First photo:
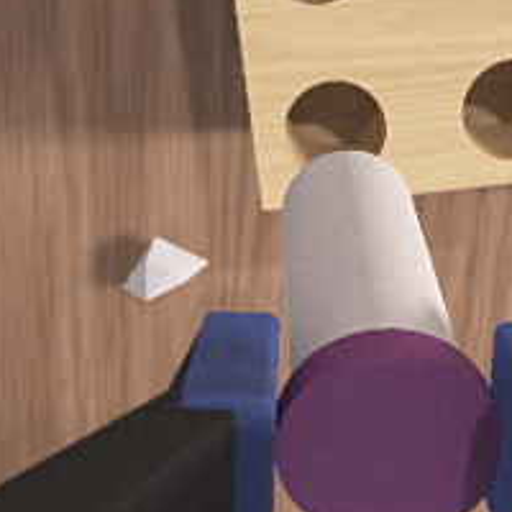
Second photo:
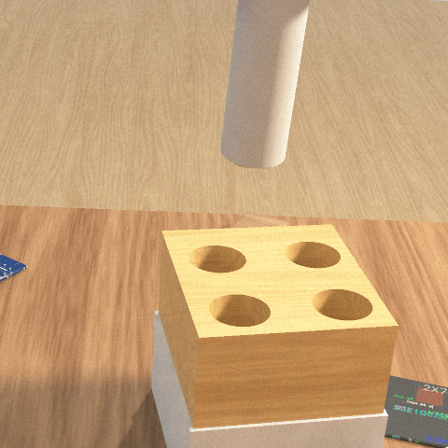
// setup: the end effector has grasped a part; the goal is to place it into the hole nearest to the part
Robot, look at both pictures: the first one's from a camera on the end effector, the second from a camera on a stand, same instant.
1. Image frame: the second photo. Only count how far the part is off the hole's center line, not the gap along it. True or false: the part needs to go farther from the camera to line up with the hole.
False
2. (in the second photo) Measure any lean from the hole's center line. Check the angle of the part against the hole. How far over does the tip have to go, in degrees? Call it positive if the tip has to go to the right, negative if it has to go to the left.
+3°
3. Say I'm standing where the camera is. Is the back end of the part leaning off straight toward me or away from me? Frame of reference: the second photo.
Toward
